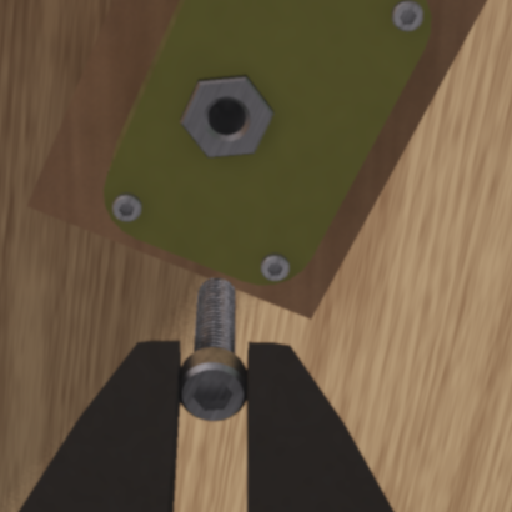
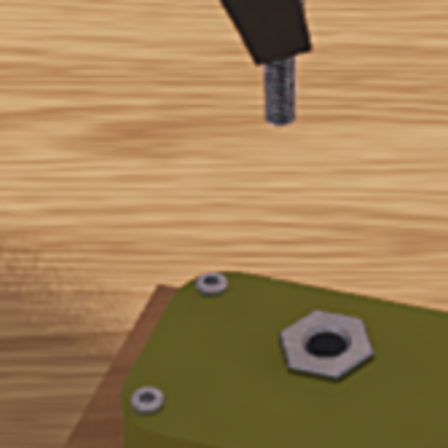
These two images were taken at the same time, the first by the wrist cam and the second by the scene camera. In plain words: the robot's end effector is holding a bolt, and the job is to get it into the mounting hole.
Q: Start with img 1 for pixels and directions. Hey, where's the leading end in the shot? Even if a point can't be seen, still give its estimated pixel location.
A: [216, 293]
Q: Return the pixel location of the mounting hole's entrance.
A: [226, 119]
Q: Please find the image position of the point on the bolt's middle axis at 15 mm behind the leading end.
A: [214, 360]
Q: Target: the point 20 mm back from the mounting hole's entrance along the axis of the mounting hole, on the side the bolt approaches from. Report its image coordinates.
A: [225, 166]
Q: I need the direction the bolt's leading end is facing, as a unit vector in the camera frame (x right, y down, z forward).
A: [0.02, -0.34, 0.94]
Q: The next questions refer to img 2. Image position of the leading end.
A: [280, 117]
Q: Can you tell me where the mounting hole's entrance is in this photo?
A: [326, 341]
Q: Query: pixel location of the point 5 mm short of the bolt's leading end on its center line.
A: [279, 90]
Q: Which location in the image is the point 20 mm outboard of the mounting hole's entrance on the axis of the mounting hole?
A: [326, 245]
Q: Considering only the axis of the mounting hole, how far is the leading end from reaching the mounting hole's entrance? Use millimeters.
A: 44.8 mm
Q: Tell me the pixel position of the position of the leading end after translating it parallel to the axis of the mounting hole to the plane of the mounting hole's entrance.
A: [282, 341]
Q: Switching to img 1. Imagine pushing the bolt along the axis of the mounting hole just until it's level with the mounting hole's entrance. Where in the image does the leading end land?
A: [221, 157]
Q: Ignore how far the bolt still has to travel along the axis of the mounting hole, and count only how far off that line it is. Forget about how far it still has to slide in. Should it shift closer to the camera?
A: Yes
